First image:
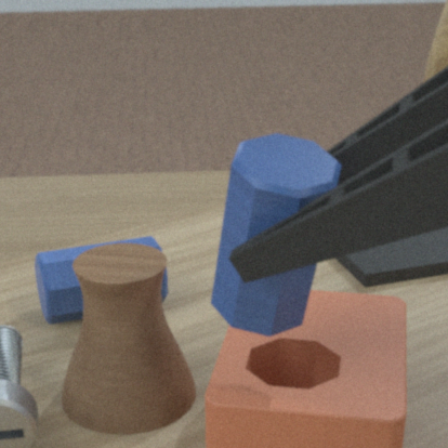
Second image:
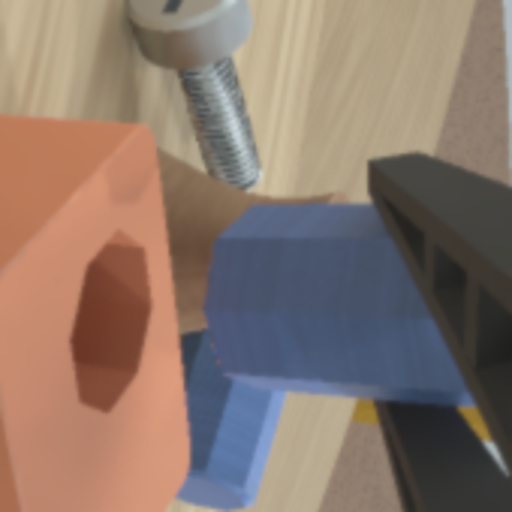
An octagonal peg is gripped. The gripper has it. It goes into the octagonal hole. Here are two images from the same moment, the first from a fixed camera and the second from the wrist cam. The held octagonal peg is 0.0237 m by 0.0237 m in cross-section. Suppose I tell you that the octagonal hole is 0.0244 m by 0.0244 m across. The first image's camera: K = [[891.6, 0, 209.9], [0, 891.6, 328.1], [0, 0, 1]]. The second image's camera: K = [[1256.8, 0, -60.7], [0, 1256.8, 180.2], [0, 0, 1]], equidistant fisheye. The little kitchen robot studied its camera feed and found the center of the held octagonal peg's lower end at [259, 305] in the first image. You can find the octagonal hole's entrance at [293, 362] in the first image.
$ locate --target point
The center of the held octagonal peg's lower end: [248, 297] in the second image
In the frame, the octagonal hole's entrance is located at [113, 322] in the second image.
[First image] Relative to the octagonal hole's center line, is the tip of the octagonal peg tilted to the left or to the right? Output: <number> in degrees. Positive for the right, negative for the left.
-8

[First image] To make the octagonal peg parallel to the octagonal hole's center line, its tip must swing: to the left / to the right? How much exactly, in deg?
Right, 8 degrees

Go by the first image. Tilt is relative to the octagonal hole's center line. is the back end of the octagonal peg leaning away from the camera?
no

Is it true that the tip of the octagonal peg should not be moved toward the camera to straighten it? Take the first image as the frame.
No

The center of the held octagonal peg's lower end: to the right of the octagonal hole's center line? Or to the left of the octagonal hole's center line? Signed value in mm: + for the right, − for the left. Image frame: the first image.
-9.4

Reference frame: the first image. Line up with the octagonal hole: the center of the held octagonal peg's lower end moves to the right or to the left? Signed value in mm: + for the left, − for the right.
-9.4
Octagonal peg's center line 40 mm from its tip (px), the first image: [285, 173]
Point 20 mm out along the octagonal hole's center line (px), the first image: [296, 295]
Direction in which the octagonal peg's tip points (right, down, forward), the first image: [-0.11, 0.73, 0.68]
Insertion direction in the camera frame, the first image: [0.01, 0.87, 0.50]
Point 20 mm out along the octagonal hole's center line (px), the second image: [249, 342]
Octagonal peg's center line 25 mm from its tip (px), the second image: [411, 303]
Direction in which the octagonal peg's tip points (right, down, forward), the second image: [-0.68, 0.02, 0.73]
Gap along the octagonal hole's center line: 16.7 mm
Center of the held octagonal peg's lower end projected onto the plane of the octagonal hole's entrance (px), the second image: [140, 283]
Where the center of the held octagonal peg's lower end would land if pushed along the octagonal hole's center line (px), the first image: [258, 360]
